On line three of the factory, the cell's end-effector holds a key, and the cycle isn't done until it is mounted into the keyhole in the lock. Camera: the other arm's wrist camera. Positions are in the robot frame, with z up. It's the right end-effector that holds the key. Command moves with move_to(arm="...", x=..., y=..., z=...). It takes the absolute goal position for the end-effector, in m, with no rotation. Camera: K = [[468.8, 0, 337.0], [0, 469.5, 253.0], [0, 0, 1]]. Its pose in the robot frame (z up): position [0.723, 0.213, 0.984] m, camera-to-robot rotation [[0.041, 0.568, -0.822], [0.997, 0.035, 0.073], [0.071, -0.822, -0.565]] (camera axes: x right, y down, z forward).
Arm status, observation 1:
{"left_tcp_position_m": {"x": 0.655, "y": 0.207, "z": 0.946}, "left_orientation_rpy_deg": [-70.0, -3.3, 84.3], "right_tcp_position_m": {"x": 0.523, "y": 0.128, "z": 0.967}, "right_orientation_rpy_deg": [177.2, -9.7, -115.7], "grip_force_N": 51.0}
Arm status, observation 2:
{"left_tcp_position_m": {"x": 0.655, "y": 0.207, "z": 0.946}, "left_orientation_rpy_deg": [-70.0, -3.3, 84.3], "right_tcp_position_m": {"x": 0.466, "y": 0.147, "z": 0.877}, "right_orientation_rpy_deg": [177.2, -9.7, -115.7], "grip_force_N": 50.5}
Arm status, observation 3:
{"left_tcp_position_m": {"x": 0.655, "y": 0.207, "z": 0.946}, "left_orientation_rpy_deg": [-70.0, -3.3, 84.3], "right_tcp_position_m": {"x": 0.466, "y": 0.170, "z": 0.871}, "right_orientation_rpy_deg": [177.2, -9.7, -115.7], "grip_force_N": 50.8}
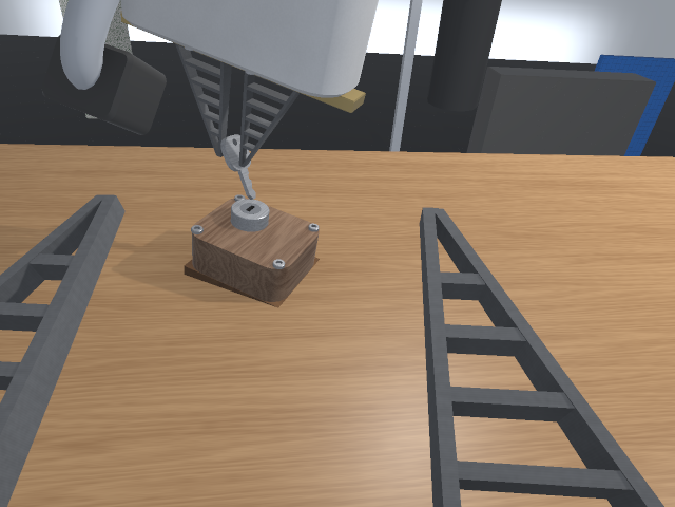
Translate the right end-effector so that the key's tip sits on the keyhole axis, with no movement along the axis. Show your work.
Now at {"x": 0.466, "y": 0.170, "z": 0.871}
Move by {"x": 0.001, "y": -0.001, "z": 0.000}
x: 0.466 + 0.001 = 0.467
y: 0.170 - 0.001 = 0.169
z: 0.871 + 0.000 = 0.871
Answer: move_to(arm="right", x=0.467, y=0.169, z=0.871)
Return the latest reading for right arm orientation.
[177.2, -9.7, -115.7]
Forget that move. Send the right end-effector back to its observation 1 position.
move_to(arm="right", x=0.523, y=0.128, z=0.967)
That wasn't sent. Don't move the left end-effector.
move_to(arm="left", x=0.655, y=0.207, z=0.946)
